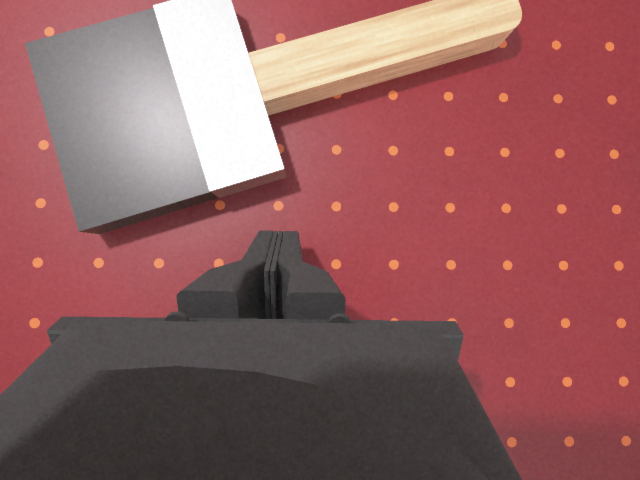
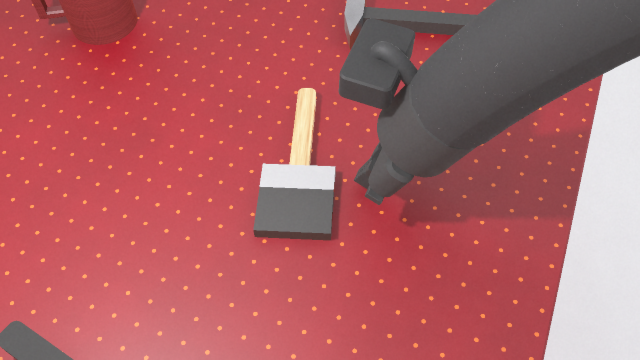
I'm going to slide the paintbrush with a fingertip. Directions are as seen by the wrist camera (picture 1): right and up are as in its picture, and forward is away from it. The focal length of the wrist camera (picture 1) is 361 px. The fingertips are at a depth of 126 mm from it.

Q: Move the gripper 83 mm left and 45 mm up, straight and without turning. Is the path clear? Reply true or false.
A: false

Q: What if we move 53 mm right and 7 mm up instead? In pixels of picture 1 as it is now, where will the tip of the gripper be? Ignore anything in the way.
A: (431, 239)
